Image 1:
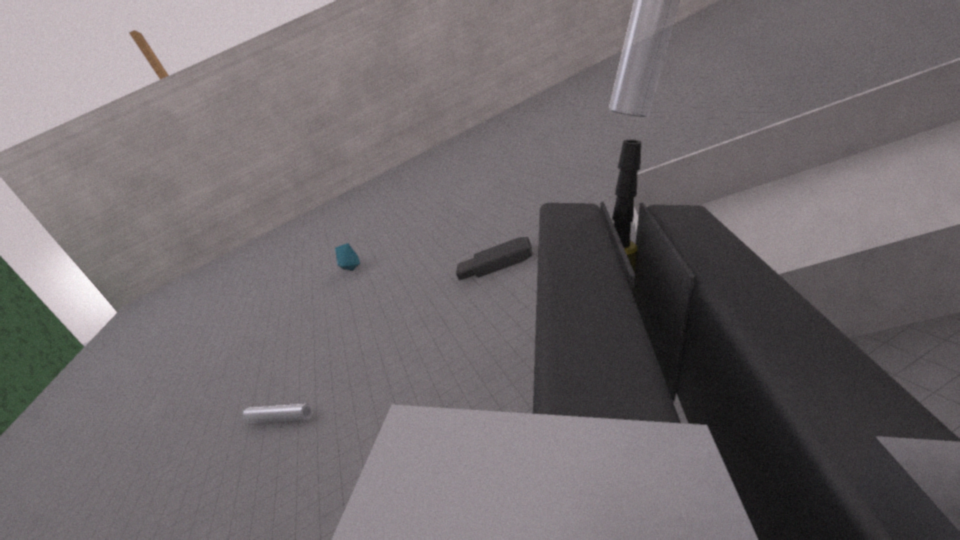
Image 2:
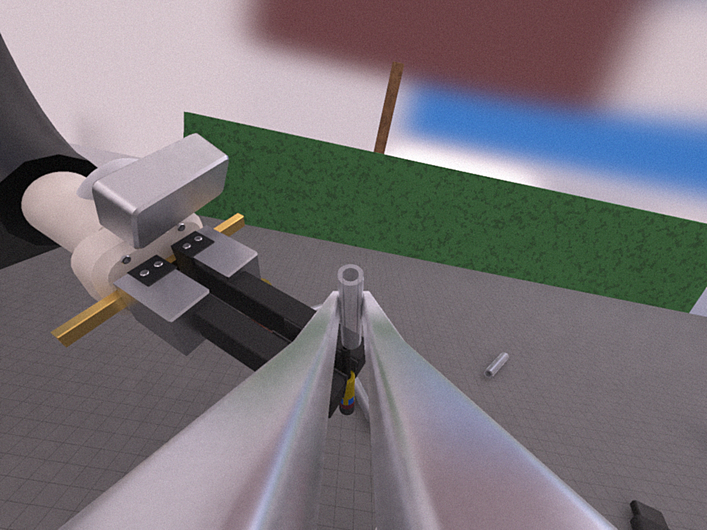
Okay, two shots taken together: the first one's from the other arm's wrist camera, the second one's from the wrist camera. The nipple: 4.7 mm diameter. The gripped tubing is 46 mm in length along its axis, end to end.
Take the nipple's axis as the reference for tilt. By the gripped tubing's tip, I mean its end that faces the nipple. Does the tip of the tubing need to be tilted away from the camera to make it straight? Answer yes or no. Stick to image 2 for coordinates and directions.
no
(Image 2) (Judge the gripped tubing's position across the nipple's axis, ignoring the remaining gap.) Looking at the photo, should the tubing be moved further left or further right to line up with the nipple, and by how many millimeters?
Further left, 2.5 mm
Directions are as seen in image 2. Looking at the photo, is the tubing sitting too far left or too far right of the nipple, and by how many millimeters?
Too far right, 2.5 mm
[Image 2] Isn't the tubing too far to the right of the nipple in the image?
Yes
